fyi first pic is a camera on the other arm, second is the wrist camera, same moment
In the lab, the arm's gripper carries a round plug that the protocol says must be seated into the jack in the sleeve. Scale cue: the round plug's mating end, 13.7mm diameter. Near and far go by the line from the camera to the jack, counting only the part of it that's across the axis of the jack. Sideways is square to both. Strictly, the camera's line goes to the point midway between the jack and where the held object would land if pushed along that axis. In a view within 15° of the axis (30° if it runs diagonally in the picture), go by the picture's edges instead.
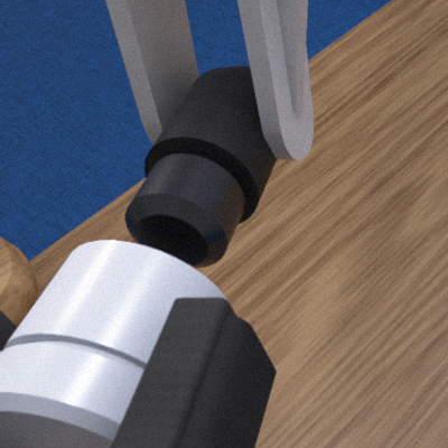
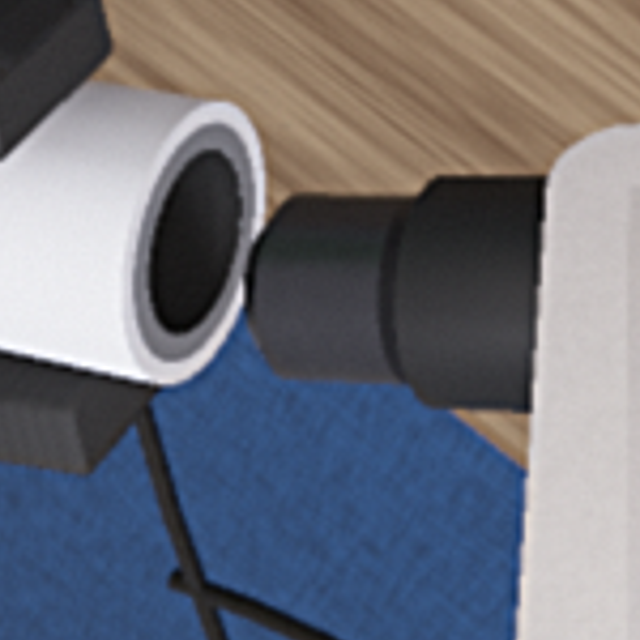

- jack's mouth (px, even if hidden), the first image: [153, 296]
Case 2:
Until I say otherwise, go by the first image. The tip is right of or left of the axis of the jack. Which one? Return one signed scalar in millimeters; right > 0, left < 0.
-1.5
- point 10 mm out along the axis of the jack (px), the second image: [309, 263]
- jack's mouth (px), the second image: [196, 241]
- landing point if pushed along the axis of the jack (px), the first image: [147, 283]
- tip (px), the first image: [172, 241]
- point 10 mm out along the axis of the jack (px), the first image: [183, 246]
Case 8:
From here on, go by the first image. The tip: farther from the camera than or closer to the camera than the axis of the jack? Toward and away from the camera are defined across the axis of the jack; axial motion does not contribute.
closer
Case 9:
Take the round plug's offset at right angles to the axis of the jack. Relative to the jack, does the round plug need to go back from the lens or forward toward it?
Back from the lens, 2.3 mm.
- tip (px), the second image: [272, 284]
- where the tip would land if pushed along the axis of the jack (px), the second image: [179, 265]
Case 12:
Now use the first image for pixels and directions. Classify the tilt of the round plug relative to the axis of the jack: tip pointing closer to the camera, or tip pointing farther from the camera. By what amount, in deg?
8 degrees closer
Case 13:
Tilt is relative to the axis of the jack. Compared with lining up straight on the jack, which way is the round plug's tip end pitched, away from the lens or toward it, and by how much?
Toward the lens, 8°
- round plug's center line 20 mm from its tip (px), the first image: [214, 163]
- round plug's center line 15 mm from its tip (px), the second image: [453, 290]
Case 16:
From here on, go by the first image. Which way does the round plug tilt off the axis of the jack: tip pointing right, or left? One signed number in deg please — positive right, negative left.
+2
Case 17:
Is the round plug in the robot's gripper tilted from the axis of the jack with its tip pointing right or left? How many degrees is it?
2 degrees right
